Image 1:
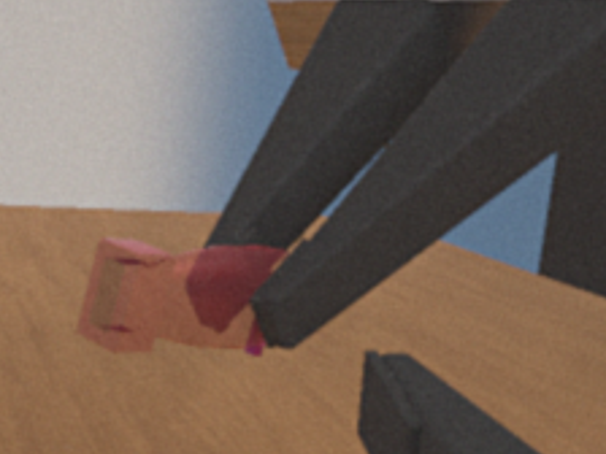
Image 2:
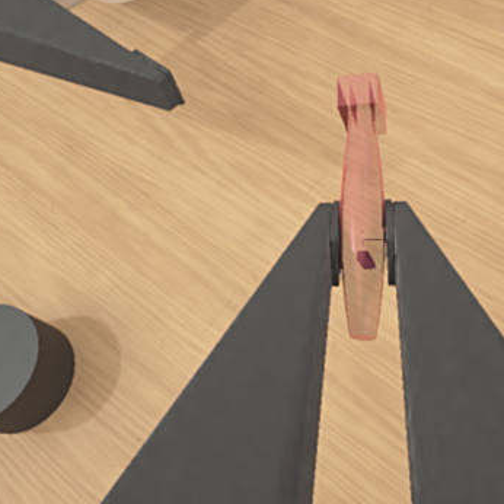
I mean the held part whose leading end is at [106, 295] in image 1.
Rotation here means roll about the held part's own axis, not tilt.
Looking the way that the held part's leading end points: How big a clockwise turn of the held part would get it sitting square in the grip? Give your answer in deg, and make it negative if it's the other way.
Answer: 7
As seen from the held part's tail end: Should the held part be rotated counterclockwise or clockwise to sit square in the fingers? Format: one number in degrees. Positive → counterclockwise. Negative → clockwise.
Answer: -7
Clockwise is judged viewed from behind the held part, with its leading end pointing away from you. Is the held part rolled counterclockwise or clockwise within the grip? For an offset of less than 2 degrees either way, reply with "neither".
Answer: Counterclockwise
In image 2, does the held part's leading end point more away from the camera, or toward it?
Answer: Away
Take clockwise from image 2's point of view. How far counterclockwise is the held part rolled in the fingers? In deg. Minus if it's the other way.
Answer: 7
